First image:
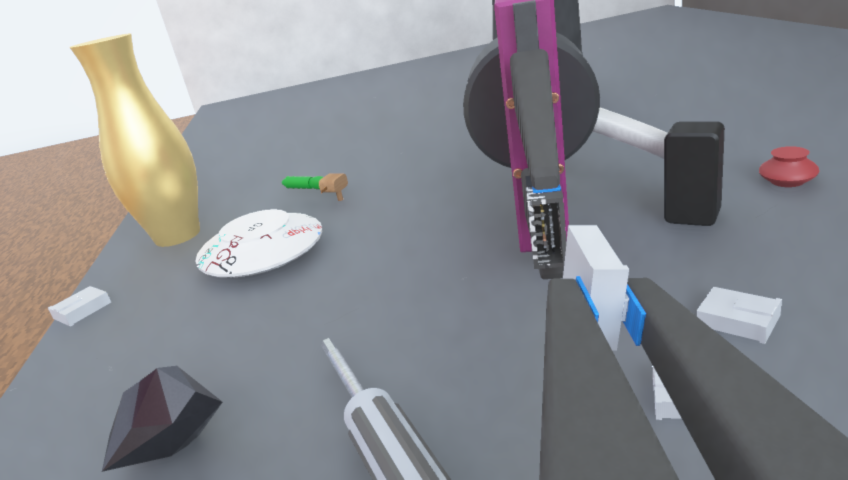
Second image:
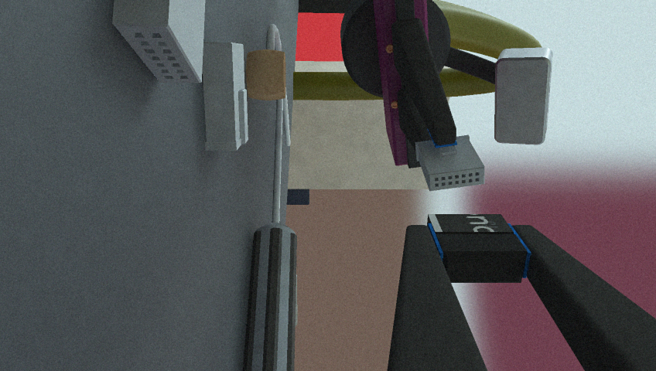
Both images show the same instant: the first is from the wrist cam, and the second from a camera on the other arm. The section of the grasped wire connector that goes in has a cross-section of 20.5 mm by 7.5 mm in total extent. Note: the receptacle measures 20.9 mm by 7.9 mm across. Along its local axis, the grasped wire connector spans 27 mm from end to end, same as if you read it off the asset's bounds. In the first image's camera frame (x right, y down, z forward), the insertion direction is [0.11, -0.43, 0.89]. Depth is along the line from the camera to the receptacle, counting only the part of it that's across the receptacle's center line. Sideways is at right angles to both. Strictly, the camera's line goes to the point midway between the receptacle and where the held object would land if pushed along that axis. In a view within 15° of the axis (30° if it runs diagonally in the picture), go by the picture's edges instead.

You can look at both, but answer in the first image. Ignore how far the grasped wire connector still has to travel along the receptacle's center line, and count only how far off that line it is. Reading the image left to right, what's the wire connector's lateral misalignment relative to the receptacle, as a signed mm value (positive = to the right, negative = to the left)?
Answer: +7.0 mm
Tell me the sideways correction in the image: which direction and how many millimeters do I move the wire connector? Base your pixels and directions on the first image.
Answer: Left, 7.0 mm
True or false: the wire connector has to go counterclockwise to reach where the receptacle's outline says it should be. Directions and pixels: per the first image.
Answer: True.
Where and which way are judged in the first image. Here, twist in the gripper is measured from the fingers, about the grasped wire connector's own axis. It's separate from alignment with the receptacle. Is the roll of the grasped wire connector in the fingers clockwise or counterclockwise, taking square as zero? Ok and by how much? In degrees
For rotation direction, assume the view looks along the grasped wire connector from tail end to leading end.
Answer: 0°
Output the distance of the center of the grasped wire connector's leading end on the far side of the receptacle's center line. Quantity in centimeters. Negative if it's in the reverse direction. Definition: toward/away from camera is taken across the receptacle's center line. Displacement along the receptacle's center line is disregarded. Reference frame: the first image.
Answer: -0.30
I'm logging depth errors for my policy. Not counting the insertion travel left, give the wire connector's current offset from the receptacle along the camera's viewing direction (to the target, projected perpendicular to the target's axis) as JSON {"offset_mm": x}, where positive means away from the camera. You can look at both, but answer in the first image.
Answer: {"offset_mm": -3.0}
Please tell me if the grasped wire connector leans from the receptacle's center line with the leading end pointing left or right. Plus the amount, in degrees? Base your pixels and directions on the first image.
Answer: Left, 7°
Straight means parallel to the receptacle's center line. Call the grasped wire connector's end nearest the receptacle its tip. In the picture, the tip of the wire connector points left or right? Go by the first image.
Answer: left
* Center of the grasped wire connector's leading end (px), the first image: (578, 259)
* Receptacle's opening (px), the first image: (548, 234)
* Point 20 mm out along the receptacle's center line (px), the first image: (552, 264)
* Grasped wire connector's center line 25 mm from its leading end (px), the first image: (603, 307)
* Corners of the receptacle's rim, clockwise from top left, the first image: (532, 204), (558, 202), (563, 262), (538, 264)
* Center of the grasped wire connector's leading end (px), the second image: (456, 179)
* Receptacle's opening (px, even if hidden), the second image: (462, 228)
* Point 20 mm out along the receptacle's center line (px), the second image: (448, 202)
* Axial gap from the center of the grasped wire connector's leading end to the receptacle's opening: 2.55 cm
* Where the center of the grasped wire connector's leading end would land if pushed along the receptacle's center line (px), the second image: (476, 210)
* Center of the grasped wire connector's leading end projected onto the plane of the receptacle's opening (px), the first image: (569, 221)
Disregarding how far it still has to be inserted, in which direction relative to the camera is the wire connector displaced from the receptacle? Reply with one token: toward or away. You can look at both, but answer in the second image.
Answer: toward
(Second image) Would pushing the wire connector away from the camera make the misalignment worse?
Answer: No
